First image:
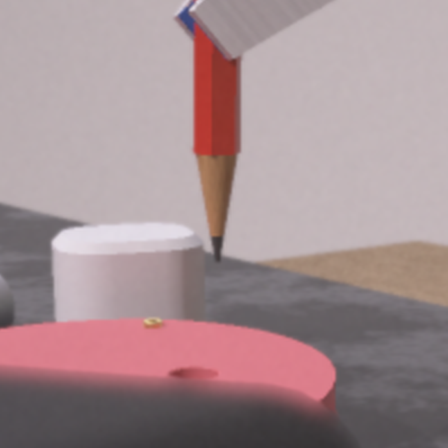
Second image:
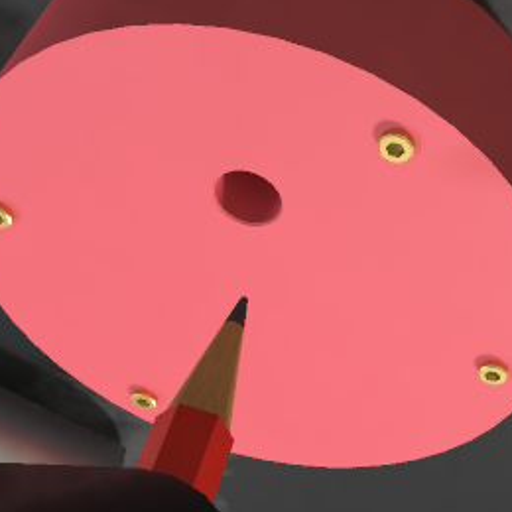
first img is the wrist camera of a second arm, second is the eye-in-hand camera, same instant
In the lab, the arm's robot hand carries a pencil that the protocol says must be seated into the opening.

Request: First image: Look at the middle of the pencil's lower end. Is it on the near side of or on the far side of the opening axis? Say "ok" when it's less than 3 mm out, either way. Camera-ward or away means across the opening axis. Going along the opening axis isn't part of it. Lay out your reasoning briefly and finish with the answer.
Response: The first image: leading end at (217, 261), opening at (193, 373)
The second image: leading end at (244, 298), opening at (247, 198)
Let g be the gap along the axis, d the offset away from the first image's camera, and s the offset to the right in the first image
s ≈ 5.5 mm
In the first image it looks 21.5 mm out along the axis: 0.96 g + 0.27 d = 21.5
In the second image it looks 4.6 mm across the axis (right is positive): -0.93 d - 0.37 s = 4.6
Solving: g = 24.4 mm, d = -7.1 mm
So: Near side
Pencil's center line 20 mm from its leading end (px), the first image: (216, 158)
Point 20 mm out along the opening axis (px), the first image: (190, 277)
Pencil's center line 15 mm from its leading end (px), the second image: (210, 388)
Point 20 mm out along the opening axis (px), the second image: (207, 295)
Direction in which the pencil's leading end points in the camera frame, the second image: [0.20, -0.75, 0.63]
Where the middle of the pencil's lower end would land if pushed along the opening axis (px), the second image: (290, 177)
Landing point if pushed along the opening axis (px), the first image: (220, 382)
